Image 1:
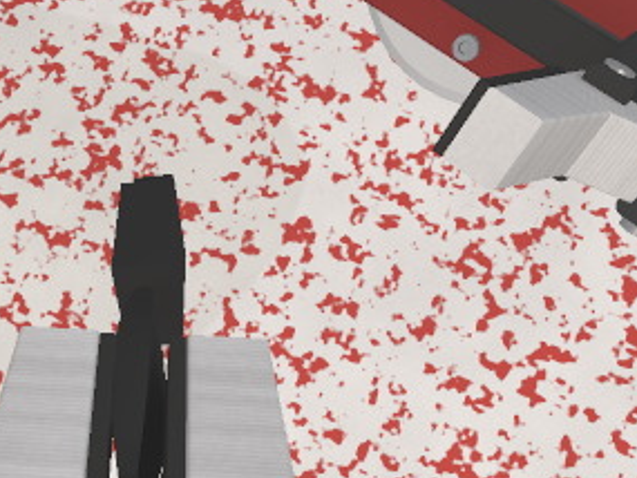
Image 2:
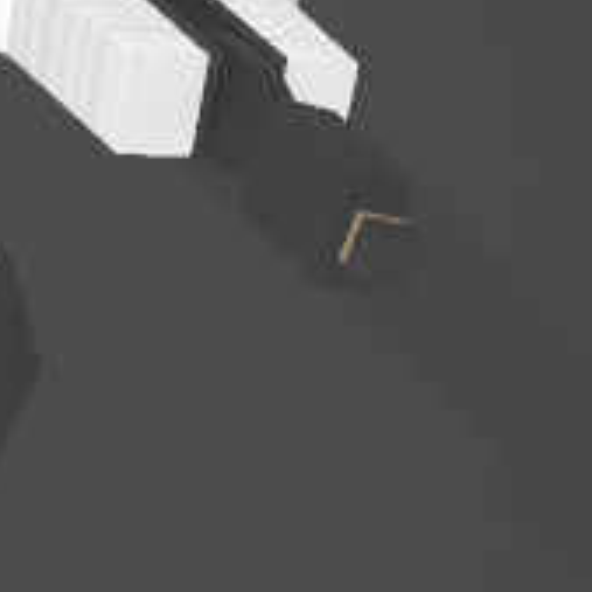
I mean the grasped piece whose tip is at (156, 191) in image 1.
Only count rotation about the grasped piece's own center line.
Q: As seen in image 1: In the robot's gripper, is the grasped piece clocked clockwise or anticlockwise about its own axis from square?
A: Anticlockwise
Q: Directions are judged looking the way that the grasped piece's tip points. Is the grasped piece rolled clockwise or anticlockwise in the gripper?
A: Anticlockwise
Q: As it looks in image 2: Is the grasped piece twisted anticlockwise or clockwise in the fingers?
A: Clockwise
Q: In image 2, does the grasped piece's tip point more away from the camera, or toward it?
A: Toward
